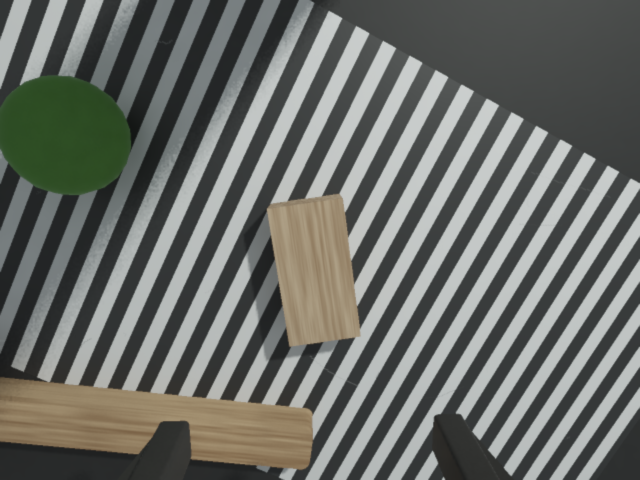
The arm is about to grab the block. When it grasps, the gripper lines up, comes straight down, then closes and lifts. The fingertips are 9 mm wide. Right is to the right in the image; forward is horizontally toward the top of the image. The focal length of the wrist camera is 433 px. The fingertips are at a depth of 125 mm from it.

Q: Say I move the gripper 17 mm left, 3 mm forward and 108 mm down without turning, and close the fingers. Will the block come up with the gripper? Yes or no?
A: No
